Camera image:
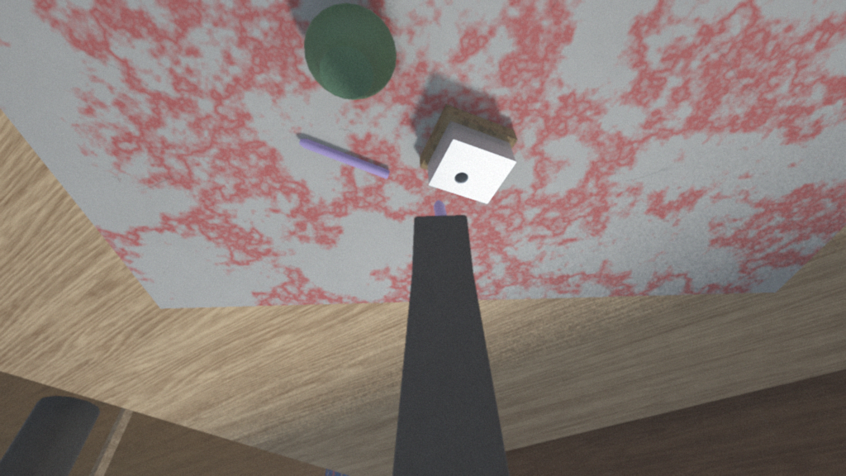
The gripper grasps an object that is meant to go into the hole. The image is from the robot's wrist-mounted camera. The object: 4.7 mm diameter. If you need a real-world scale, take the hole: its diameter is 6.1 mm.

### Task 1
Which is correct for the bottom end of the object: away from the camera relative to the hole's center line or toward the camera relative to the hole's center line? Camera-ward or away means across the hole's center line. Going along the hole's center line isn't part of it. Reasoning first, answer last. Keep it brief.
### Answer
Leading end at (438,202), hole at (461,178)
Gap along the axis ≈ 22.2 mm
Pushed straight in, it lands at (435,171)
Its miss has a component of 10.4 px toward the camera
Scale that way ≈ 1.73 px/mm
Offset = 10.4 / 1.73 = 6.0 mm
=> Toward

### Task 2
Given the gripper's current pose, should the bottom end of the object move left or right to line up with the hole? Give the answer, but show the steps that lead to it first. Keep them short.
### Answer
Leading end at (438,202), hole at (461,178)
Gap along the axis ≈ 22.2 mm
Pushed straight in, it lands at (435,171)
Its miss has a component of 24.9 px left
Scale that way ≈ 2.15 px/mm
Offset = 24.9 / 2.15 = 11.6 mm
=> Right

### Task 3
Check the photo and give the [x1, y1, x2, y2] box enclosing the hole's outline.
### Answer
[454, 172, 467, 183]

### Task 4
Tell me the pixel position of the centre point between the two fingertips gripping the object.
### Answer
(440,243)

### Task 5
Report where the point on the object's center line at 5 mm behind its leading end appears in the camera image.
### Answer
(439,209)

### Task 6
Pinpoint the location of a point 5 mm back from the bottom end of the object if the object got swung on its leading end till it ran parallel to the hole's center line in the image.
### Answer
(439,210)

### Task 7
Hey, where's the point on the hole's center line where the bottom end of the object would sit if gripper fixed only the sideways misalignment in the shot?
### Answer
(466,209)
